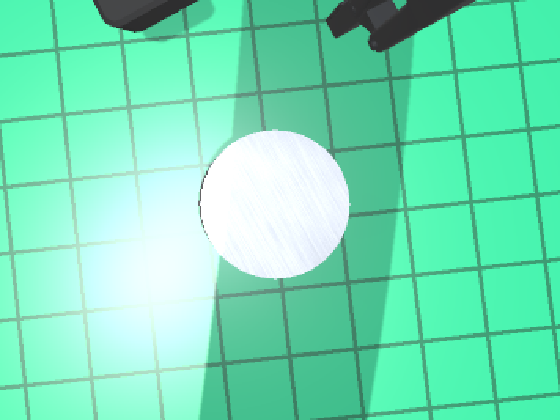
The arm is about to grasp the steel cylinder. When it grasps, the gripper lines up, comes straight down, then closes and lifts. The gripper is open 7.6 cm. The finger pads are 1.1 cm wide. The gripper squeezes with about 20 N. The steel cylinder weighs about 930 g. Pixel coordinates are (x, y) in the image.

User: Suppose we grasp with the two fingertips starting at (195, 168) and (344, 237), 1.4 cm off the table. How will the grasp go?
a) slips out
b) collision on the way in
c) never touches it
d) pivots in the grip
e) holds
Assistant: e
